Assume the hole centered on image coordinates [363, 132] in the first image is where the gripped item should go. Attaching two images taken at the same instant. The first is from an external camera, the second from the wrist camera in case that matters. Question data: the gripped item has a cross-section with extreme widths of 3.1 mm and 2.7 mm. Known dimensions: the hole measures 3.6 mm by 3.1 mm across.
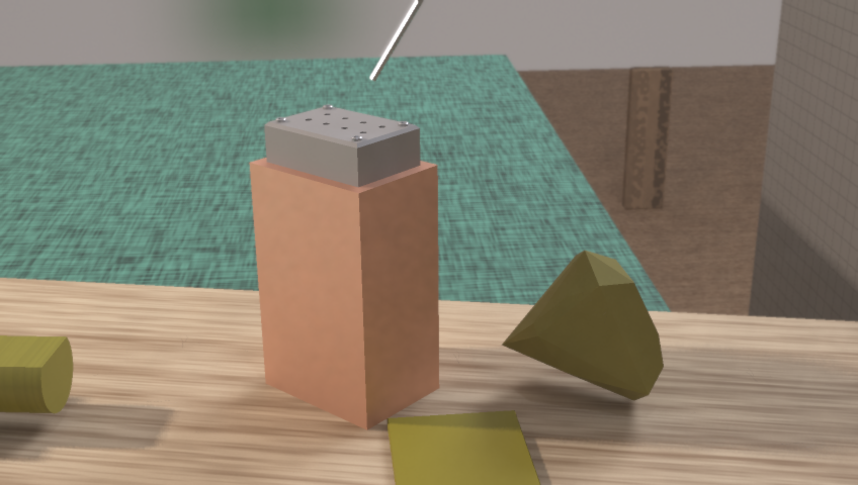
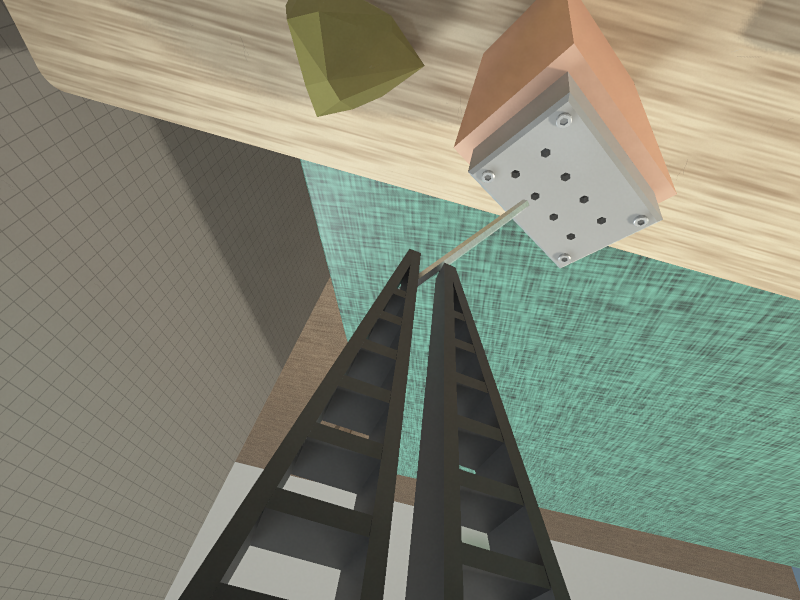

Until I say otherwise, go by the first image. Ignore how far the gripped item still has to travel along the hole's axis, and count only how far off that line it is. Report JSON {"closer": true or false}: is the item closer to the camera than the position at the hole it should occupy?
{"closer": false}
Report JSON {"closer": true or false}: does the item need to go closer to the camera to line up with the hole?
{"closer": true}
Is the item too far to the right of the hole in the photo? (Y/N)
Y
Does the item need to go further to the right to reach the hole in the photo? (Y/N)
N
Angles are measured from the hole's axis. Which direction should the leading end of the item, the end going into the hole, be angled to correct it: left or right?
right
